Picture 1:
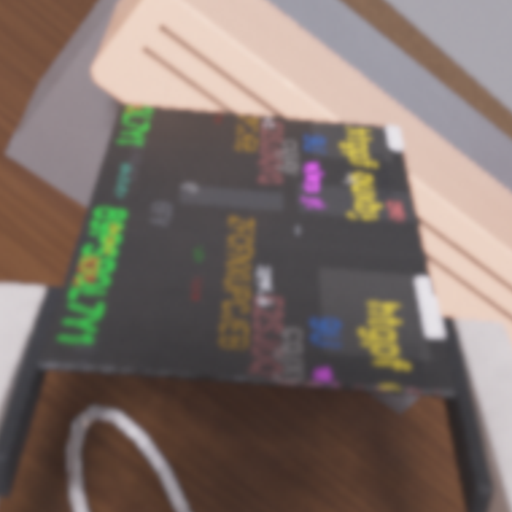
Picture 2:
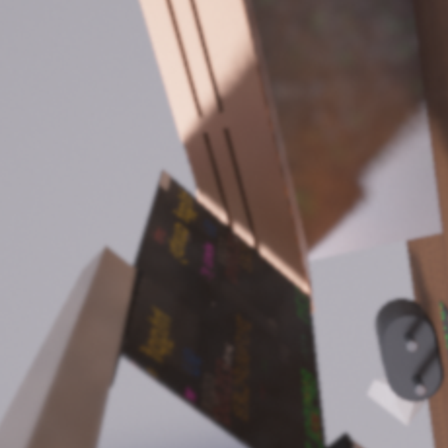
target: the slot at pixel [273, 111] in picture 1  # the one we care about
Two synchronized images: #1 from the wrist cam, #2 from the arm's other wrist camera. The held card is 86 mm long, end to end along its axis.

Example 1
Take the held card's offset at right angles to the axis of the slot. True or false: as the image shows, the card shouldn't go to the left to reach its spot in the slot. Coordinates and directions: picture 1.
True
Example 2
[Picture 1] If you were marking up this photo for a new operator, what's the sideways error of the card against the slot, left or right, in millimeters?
Left, 2.5 mm
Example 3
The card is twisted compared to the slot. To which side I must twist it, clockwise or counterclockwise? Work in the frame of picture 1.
Clockwise
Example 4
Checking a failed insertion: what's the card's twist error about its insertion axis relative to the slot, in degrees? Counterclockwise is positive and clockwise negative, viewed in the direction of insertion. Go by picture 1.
33°
